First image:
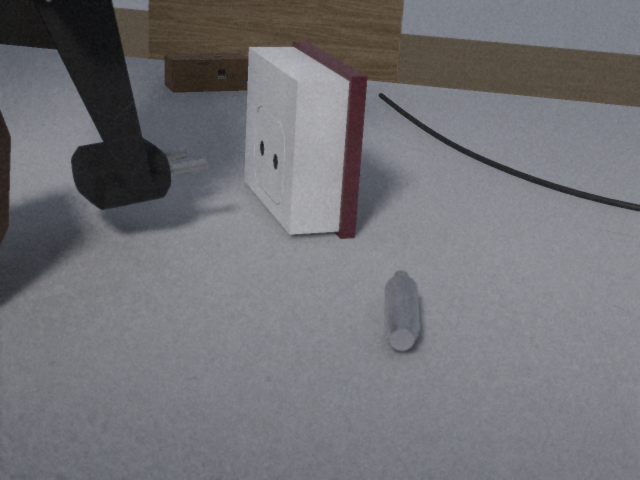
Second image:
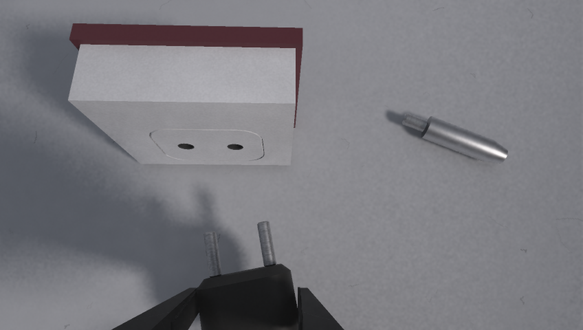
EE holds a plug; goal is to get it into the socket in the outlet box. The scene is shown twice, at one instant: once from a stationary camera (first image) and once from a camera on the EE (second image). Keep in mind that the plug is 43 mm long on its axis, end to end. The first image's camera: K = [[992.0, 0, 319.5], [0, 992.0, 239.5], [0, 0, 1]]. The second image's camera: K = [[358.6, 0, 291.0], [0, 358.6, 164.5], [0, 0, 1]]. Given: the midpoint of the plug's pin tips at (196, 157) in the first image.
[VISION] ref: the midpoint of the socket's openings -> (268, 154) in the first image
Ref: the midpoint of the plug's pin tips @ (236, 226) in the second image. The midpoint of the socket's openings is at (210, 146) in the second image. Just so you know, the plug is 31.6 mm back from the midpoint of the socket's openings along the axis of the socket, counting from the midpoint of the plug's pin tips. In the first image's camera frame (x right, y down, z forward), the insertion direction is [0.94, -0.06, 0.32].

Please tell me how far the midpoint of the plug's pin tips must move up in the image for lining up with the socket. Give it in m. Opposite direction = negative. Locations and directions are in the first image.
0.0002
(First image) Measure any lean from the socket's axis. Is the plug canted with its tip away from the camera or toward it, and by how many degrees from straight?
Tip away from the camera, 9°
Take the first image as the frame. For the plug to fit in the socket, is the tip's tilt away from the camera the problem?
Yes
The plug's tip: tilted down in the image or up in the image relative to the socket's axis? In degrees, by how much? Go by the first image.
8° up
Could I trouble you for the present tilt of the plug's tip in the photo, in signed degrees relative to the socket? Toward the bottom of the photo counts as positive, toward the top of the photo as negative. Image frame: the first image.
-8°
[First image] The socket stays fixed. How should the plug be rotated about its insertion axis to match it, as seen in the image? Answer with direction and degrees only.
clockwise 2 degrees
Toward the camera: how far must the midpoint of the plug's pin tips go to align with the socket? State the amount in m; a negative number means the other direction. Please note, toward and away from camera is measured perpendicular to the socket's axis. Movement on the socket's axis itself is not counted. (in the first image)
-0.0124
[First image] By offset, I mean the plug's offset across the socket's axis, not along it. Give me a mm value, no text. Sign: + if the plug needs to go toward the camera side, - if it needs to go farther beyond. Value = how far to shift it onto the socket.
-12.4
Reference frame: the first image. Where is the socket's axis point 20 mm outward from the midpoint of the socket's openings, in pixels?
(218, 156)
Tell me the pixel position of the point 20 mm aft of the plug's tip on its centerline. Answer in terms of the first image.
(145, 167)
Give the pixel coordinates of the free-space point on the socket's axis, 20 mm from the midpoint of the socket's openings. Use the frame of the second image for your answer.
(206, 196)
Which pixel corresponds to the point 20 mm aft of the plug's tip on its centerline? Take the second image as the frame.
(245, 285)
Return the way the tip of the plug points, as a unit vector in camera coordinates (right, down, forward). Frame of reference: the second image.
[-0.19, -0.96, 0.22]
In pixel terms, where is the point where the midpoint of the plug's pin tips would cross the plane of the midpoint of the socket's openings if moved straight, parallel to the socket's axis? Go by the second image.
(240, 143)
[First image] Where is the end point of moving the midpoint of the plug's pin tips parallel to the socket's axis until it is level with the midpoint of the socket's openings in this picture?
(277, 154)
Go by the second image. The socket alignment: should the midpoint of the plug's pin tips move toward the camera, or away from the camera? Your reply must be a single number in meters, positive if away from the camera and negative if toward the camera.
0.0053
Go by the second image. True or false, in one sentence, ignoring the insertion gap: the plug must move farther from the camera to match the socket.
True, it must move farther from the camera.
